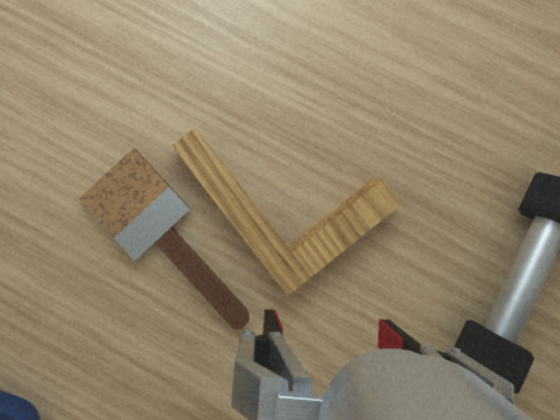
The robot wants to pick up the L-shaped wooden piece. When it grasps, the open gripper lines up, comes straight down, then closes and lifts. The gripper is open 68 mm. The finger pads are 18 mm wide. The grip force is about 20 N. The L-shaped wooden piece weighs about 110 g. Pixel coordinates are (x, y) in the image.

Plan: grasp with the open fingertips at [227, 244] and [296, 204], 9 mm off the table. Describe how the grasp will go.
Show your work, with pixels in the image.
Way in: clear.
The fingers overlap it by 22 mm from their tips.
Width at the pads: 26 mm
Once gripped, the pads press on it head-on.
Weight: about 110 g
Center of mass: [279, 215], 23 mm horizontally from the middle of where it's gripped
The pads can hold that.
Answer: It's held firmly, and lifts cleanly.
